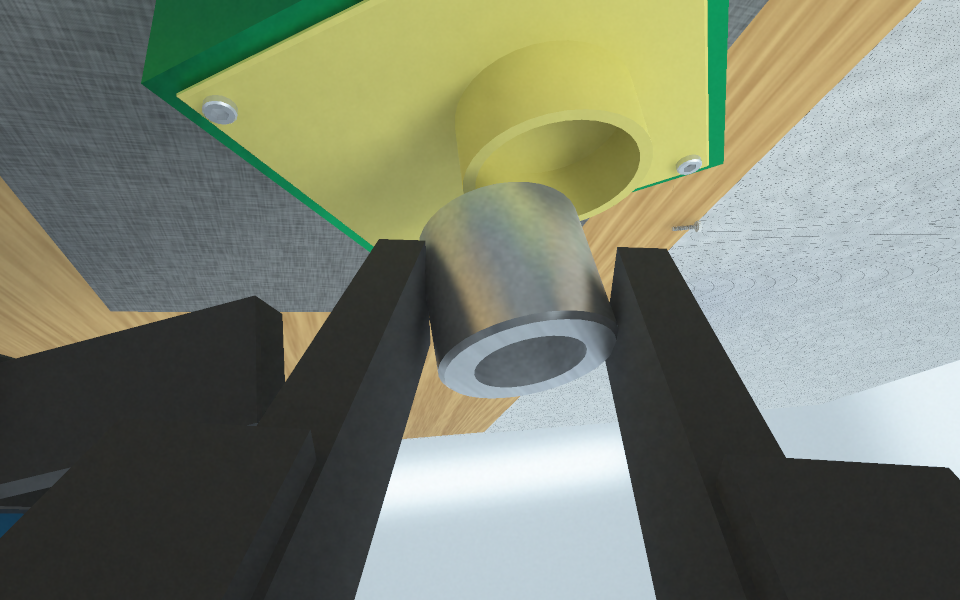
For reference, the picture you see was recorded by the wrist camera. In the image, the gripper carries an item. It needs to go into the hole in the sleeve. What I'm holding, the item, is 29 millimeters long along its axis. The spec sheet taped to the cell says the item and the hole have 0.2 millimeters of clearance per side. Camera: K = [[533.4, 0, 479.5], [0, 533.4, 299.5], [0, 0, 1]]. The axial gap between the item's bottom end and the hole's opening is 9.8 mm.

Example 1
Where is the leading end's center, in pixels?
(498, 239)
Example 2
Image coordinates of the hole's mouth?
(556, 178)
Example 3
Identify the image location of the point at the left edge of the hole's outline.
(476, 195)
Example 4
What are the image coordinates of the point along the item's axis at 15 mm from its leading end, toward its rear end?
(514, 298)
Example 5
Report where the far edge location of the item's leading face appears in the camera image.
(510, 280)
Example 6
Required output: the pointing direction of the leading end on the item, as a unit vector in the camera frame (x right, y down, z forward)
[-0.18, -0.84, 0.51]
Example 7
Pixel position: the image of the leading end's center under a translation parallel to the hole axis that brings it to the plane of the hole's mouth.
(492, 201)
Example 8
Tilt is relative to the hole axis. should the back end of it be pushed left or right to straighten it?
left
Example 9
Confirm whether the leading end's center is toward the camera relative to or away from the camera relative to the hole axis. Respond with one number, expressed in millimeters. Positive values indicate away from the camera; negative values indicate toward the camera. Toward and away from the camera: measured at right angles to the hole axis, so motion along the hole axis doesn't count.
3.5
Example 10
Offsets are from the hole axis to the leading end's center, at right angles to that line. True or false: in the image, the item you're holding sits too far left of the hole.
True
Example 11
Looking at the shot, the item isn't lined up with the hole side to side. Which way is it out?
Left
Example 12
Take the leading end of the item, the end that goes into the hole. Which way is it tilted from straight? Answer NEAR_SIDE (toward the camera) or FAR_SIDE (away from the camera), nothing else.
FAR_SIDE
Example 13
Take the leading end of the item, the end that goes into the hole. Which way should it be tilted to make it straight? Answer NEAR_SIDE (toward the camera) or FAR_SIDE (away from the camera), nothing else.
NEAR_SIDE
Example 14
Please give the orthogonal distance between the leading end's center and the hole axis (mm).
14.7
